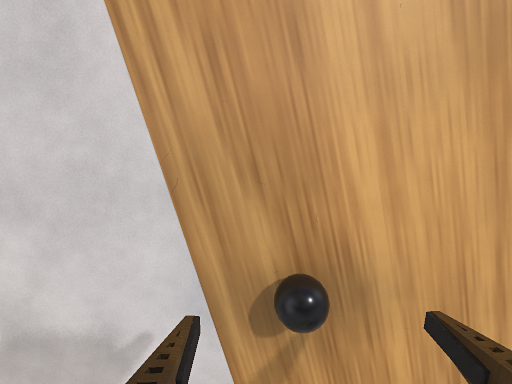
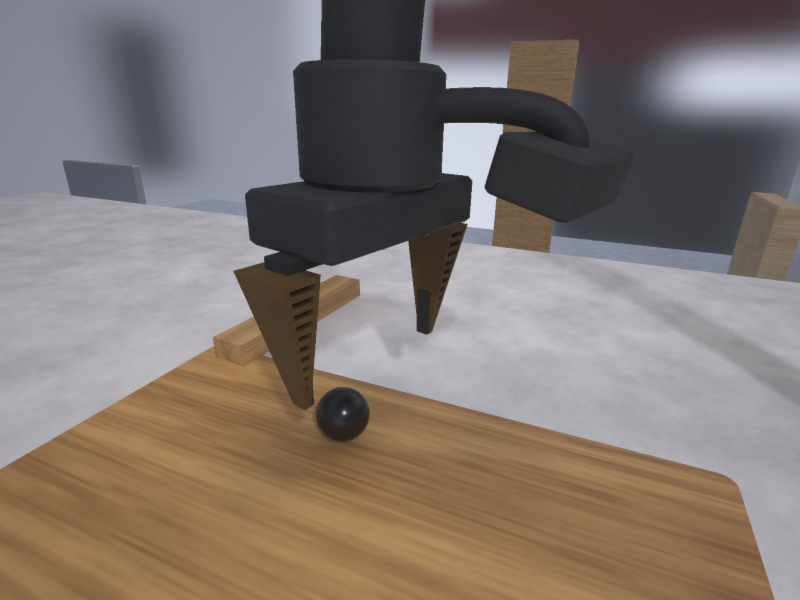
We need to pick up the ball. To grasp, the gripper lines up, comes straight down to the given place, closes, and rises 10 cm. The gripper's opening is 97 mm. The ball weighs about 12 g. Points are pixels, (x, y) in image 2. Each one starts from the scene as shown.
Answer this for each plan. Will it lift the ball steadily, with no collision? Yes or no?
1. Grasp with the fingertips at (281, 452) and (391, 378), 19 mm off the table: Yes
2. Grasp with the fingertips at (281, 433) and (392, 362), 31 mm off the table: No
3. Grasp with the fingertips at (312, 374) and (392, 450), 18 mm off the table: Yes
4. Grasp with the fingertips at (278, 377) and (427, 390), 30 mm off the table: No
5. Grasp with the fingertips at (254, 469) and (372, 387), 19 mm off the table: Yes
